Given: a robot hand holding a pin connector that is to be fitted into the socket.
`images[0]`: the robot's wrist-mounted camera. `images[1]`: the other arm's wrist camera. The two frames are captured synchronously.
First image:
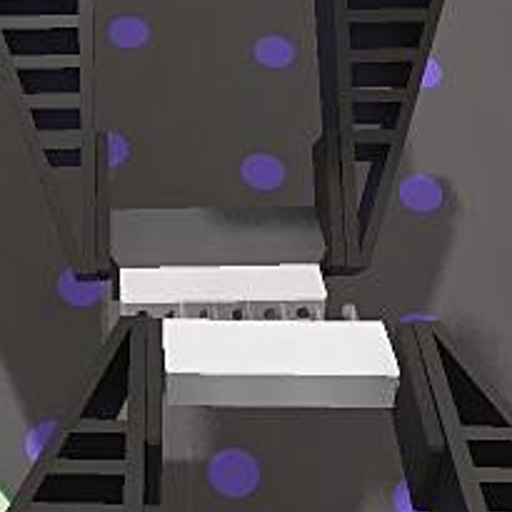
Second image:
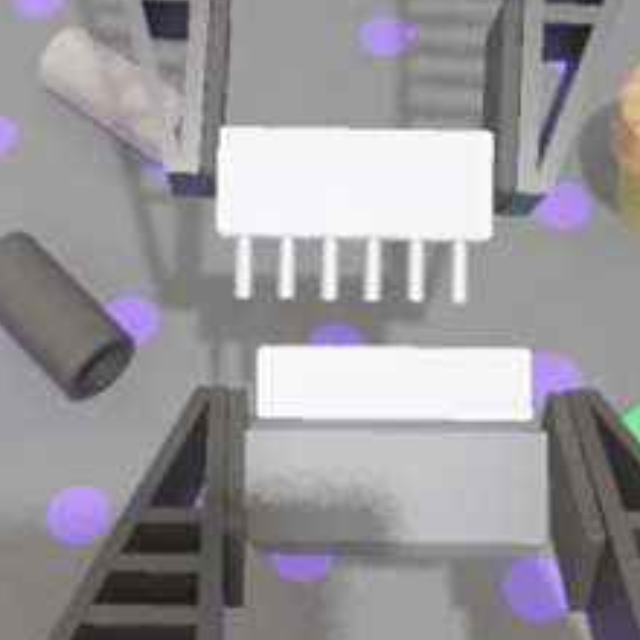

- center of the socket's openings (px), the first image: (223,316)
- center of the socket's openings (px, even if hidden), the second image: (390,350)
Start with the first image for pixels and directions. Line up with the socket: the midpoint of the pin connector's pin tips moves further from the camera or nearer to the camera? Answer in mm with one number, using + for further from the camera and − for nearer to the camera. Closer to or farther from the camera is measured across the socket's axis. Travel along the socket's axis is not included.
+5.1
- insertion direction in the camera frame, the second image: [-0.01, 0.99, -0.15]
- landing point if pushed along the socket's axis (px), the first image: (259,285)
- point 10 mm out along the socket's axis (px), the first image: (229,359)
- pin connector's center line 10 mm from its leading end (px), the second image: (352,215)
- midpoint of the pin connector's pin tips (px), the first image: (264,308)
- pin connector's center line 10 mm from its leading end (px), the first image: (272,347)
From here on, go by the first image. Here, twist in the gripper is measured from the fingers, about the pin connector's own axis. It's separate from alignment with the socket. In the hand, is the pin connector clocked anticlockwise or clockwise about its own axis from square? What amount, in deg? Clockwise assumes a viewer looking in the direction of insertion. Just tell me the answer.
clockwise, 1 degree
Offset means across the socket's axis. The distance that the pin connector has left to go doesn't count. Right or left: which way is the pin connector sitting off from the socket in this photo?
right
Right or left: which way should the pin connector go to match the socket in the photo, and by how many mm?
Left, 6.4 mm
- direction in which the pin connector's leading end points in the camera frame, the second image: [-0.03, 1.00, -0.05]
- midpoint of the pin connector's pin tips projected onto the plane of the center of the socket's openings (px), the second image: (350,344)
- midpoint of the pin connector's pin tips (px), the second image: (350,299)
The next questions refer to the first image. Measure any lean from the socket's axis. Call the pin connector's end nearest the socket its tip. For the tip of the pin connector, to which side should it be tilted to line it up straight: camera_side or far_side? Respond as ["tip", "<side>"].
["tip", "camera_side"]
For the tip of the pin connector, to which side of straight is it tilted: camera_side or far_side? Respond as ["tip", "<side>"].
["tip", "far_side"]
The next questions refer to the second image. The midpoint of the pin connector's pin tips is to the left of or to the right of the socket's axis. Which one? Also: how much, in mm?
left, 4.8 mm
